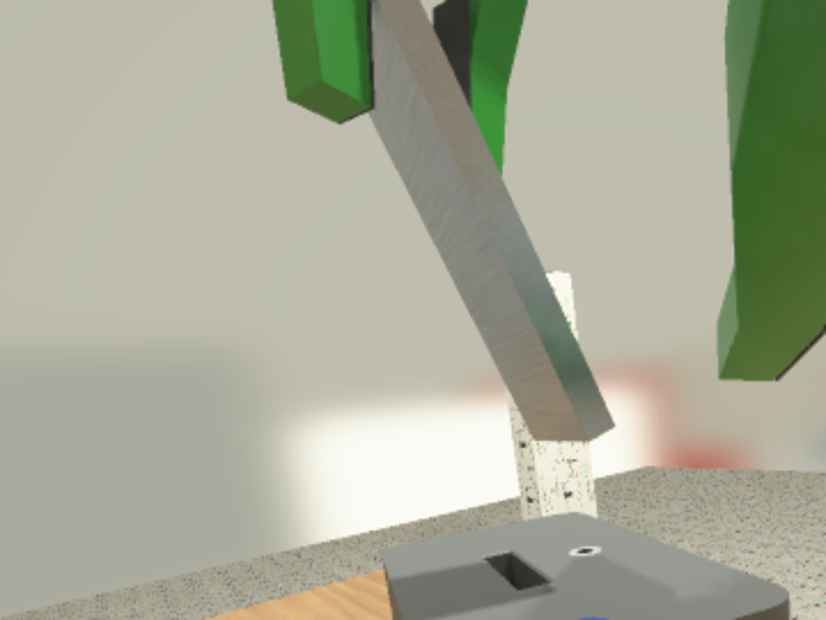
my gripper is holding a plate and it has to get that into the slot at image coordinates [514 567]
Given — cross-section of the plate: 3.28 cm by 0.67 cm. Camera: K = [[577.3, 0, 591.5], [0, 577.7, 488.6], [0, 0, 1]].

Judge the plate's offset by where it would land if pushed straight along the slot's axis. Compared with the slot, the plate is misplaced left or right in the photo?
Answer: Right
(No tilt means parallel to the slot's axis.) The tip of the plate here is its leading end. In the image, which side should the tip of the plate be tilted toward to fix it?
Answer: Left
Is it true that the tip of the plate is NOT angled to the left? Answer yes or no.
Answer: yes
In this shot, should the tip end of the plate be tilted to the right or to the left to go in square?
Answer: It should be tilted to the left.
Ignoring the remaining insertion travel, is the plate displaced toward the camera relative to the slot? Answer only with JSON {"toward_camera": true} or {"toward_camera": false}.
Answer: {"toward_camera": true}
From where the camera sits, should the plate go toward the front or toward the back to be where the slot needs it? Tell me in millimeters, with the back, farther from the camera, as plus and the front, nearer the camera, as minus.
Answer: +4.3 mm
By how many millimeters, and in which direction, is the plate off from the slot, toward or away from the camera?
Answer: 4.3 mm toward the camera
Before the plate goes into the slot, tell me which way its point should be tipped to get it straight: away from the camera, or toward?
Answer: Toward
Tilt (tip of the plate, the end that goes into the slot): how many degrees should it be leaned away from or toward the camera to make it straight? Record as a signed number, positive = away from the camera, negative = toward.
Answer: -5.8°
